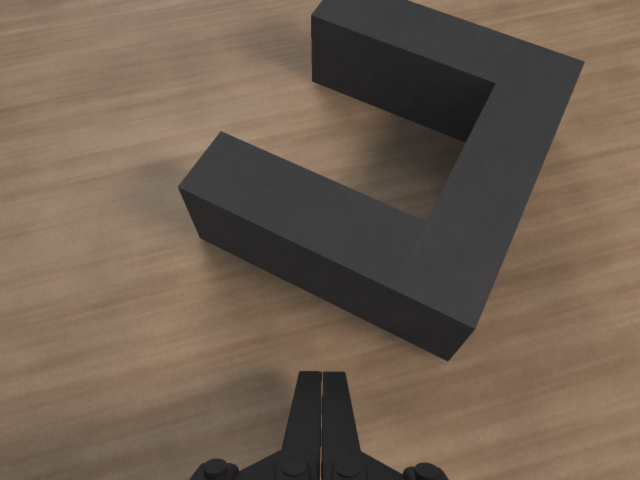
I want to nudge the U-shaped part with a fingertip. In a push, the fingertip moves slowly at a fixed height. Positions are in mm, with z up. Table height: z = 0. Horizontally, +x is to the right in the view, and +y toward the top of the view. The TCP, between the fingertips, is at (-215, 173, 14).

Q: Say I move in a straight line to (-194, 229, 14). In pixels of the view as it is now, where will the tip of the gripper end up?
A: (386, 234)

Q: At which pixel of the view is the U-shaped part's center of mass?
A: (411, 160)

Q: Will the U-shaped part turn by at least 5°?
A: No

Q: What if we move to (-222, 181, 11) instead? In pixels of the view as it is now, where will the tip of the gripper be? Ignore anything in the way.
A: (299, 383)

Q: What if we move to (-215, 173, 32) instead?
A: (321, 395)
